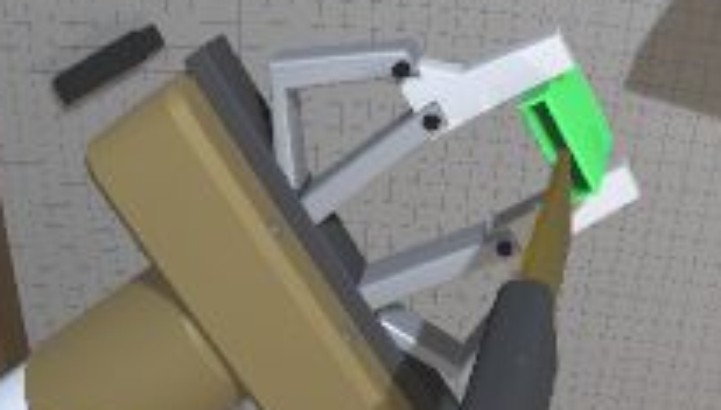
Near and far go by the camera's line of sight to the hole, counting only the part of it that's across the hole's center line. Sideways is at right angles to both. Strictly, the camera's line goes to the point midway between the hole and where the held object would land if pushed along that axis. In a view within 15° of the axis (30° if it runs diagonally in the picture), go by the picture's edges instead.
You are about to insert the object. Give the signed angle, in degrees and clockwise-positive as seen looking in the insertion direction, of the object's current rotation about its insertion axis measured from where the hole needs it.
+24°

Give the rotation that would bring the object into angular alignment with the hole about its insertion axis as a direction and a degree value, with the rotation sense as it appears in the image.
anticlockwise 24 deg

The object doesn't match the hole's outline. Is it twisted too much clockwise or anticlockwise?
clockwise

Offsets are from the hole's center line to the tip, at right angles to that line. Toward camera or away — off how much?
5.0 mm away from the camera.

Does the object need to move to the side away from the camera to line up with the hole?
No

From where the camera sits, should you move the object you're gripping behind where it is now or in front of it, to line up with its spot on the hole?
In front

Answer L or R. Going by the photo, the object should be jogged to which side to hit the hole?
L
